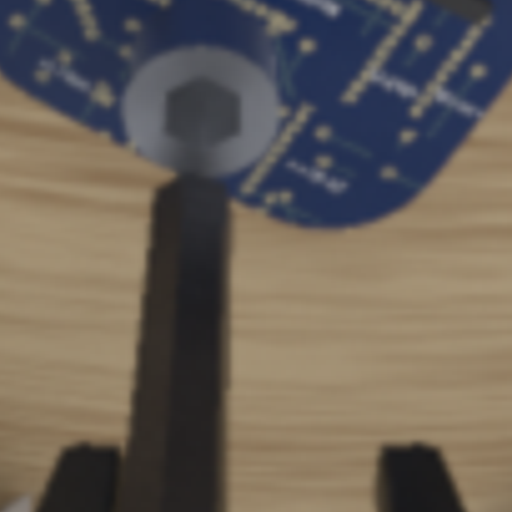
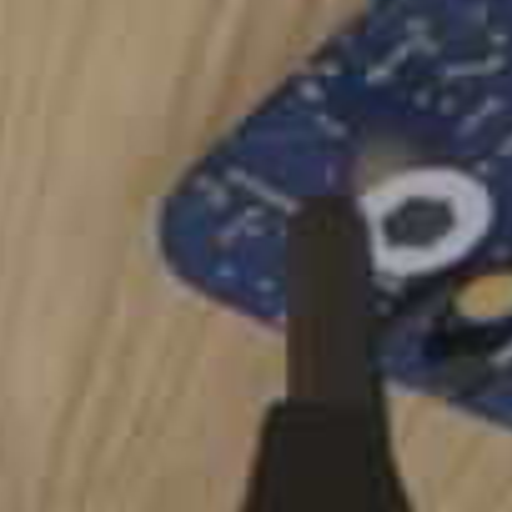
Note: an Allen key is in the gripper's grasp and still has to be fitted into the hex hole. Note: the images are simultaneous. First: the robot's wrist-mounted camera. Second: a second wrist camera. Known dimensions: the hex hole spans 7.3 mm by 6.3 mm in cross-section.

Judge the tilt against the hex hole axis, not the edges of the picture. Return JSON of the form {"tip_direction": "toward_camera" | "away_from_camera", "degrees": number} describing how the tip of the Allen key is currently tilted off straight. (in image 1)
{"tip_direction": "toward_camera", "degrees": 7}
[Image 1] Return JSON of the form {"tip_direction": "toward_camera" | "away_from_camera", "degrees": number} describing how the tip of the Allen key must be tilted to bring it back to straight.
{"tip_direction": "away_from_camera", "degrees": 7}
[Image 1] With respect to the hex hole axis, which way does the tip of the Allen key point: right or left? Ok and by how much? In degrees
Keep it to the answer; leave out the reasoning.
right, 1°
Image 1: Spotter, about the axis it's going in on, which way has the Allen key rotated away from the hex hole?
Counterclockwise
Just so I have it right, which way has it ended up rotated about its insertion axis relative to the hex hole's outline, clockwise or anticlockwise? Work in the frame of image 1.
Anticlockwise
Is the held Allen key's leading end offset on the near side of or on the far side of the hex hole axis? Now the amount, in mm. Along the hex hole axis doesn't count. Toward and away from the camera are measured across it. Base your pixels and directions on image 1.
far side, 8.0 mm
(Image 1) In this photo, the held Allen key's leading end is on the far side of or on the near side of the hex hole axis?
far side
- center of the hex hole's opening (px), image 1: (201, 114)
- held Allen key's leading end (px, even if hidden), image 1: (193, 197)
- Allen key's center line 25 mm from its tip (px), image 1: (178, 443)
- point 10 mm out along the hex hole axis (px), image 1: (199, 186)
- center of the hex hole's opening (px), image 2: (418, 223)
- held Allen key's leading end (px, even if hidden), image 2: (328, 218)
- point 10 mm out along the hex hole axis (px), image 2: (444, 310)
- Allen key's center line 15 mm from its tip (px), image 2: (335, 353)
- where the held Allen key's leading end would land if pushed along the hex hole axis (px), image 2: (327, 214)
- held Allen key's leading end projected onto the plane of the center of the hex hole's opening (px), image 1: (193, 194)
